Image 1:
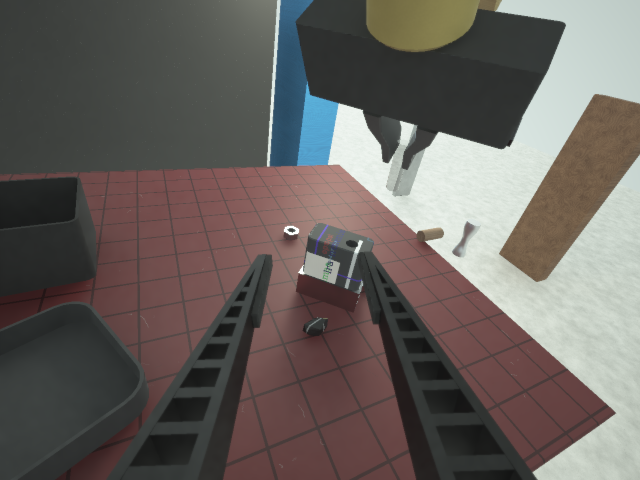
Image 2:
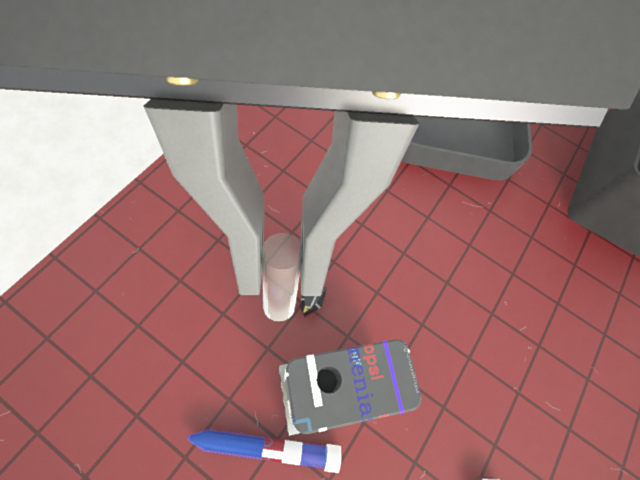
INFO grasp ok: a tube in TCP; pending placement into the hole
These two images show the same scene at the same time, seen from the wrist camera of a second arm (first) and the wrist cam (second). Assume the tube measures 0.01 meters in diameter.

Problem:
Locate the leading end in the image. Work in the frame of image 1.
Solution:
(391, 188)

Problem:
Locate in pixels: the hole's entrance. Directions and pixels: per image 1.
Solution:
(352, 243)

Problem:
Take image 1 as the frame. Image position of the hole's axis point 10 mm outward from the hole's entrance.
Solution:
(354, 235)

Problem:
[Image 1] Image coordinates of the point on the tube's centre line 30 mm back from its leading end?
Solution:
(401, 153)

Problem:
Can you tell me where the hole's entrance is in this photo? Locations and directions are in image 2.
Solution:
(329, 379)

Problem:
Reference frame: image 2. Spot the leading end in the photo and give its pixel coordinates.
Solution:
(279, 307)

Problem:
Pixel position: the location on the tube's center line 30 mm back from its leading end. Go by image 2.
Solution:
(281, 266)

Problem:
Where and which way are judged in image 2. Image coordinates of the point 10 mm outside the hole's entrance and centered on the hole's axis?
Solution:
(331, 378)

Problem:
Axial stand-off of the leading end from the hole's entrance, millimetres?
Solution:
77.6 mm

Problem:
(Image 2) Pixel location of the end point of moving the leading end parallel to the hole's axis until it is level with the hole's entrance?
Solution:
(278, 342)

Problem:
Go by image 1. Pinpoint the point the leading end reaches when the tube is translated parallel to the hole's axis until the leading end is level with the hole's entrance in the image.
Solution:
(368, 263)

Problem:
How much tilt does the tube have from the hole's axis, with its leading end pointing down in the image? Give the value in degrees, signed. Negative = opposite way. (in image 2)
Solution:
7.2

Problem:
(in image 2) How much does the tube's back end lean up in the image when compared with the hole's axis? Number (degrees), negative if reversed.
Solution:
7.2

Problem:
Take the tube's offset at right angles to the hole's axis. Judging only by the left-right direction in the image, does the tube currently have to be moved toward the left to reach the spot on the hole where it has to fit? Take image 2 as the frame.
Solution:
No

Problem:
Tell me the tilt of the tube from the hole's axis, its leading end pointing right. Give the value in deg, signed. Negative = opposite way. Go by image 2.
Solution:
-0.5

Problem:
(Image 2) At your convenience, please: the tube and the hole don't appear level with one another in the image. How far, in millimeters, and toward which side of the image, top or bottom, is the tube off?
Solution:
Toward the top, 17.6 mm
